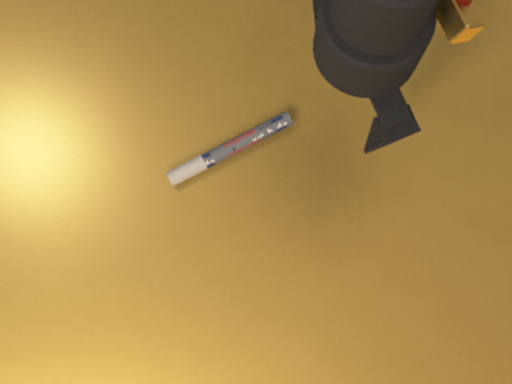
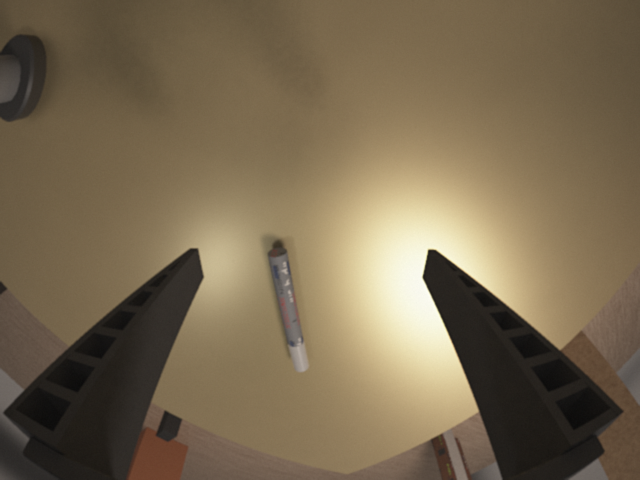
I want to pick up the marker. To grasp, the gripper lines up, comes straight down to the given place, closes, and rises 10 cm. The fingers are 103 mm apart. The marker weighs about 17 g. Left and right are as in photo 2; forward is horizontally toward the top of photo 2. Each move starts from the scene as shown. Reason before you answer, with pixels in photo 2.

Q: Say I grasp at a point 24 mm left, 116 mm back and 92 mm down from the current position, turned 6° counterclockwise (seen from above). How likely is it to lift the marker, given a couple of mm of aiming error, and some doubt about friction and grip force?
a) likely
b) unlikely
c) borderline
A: Open fingertips: (235, 322) and (344, 316)
Their height above the table: 7 mm
Way in: clear.
The fingers overlap it by 9 mm from their tips.
Width at the pads: 15 mm
Once gripped, the pads press on it head-on.
Weight: about 17 g
Center of mass: (290, 319), 3 mm horizontally from the middle of where it's gripped
The pads can hold that.
Answer: a

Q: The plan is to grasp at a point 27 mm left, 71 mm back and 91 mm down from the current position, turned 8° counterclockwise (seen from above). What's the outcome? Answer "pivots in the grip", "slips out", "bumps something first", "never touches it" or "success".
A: Open fingertips: (224, 286) and (343, 274)
Their height above the table: 8 mm
Way in: clear.
The fingers overlap it by 8 mm from their tips.
Width at the pads: 15 mm
Once gripped, the pads press on it about 5° from head-on.
Weight: about 17 g
Center of mass: (290, 319), 43 mm horizontally from the middle of where it's gripped
The pads can hold that.
Answer: success
